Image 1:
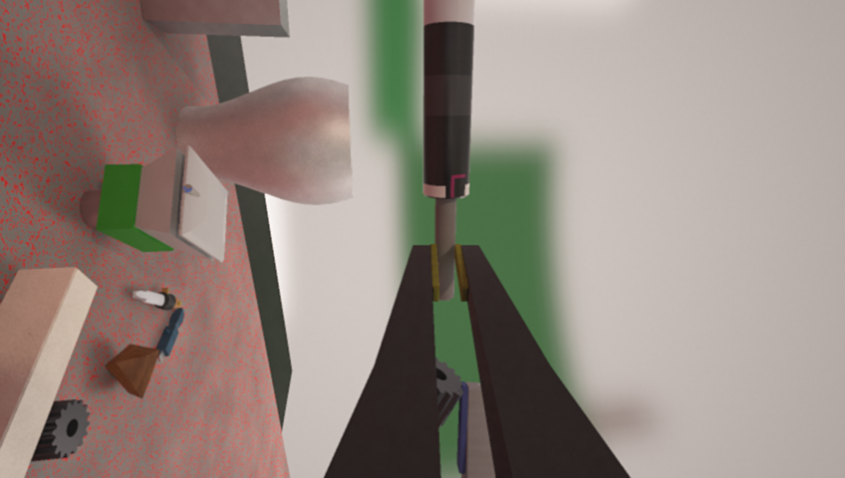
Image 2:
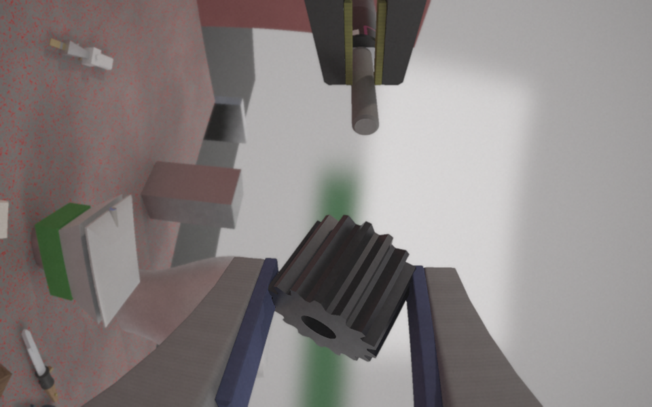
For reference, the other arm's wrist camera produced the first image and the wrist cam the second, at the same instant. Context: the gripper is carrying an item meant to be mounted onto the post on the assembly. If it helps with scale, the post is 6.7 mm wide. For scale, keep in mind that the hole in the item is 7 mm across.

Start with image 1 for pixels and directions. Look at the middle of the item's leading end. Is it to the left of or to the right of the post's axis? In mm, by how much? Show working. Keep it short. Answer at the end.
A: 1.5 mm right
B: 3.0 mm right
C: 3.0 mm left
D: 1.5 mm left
Leading end at (438, 373), post at (444, 297)
Gap along the axis ≈ 33.0 mm
Pushed straight on, it lands at (439, 292)
Its miss has a component of 4.4 px to the left
Scale that way ≈ 2.91 px/mm
Offset = 4.4 / 2.91 = 1.5 mm
=> D
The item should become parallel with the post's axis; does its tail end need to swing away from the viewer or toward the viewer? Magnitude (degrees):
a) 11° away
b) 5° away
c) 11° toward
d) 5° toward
b
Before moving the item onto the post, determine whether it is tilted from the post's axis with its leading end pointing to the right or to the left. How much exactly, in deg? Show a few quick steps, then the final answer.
Leading end at (438, 373)
10 mm back along its center line: (426, 394)
If it were straight, that would be at (438, 396)
The difference has a component of 12.2 px to the left
At about 2.64 px/mm, that's 12.2 / 2.64 = 4.6 mm
Its tail end leans asin(4.6 / 10) = 27° that way, so its leading end points to the right
=> 27° right
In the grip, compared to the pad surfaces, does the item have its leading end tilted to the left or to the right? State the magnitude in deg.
Unclear from this view: probably between 11° right and 74° right. A closer look or another angle would help.
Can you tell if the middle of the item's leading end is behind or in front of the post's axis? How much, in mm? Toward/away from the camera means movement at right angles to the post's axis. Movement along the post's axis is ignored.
3.6 mm behind
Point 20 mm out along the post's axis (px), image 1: (443, 348)
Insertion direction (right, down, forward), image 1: [0.00, -0.96, -0.29]
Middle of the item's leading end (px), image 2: (362, 256)
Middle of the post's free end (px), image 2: (365, 127)
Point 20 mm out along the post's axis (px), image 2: (368, 191)
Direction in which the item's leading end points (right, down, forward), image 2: [0.50, -0.66, 0.55]
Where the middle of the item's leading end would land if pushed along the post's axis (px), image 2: (359, 138)
